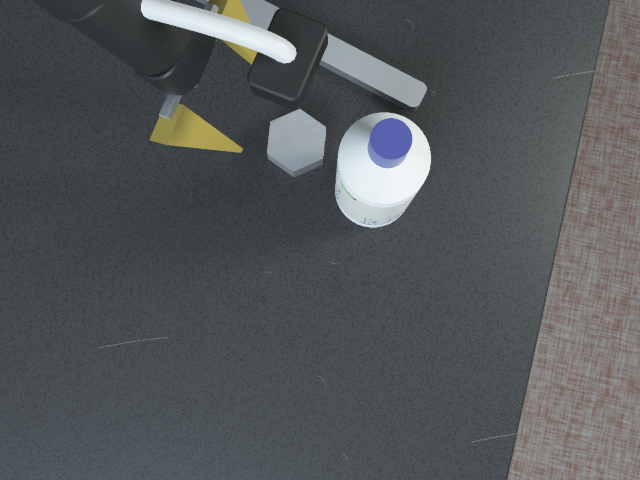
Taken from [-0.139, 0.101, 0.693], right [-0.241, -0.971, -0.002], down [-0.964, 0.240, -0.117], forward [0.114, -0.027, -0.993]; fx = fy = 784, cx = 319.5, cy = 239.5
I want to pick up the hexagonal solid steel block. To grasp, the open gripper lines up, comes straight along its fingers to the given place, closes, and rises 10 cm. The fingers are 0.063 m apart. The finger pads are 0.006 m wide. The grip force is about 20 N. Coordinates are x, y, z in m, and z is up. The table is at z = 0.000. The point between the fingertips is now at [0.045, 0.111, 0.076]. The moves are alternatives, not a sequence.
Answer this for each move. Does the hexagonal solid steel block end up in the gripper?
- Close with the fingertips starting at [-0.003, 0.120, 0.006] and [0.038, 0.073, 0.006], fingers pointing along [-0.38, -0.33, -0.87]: No.
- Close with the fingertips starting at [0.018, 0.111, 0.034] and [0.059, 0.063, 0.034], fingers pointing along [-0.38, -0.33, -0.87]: No.
